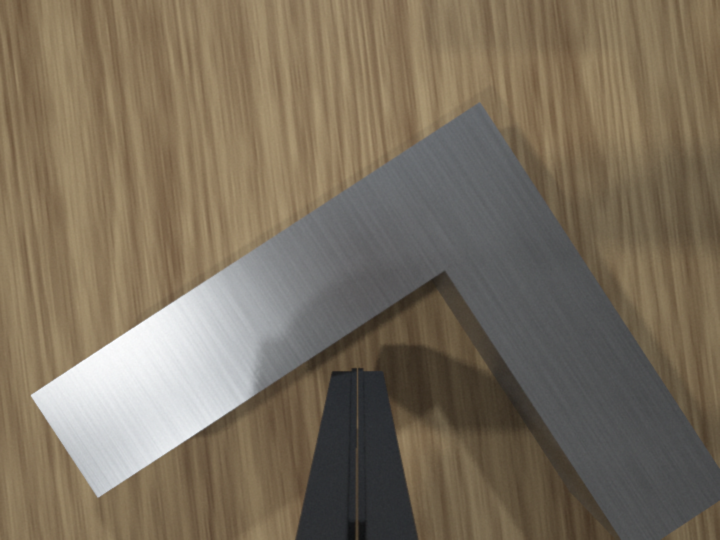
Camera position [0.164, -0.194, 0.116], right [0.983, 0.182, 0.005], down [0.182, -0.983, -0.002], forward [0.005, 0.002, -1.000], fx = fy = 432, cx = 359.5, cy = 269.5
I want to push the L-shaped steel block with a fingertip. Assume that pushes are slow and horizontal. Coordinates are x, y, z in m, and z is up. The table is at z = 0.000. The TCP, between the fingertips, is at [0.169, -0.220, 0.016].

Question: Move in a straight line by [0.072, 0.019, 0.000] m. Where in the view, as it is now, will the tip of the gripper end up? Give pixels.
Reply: [676, 361]

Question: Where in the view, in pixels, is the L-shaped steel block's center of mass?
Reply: [400, 323]

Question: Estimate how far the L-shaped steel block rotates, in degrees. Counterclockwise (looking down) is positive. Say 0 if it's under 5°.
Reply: 22

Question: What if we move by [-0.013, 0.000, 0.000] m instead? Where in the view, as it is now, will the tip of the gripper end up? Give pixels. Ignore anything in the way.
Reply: [300, 375]
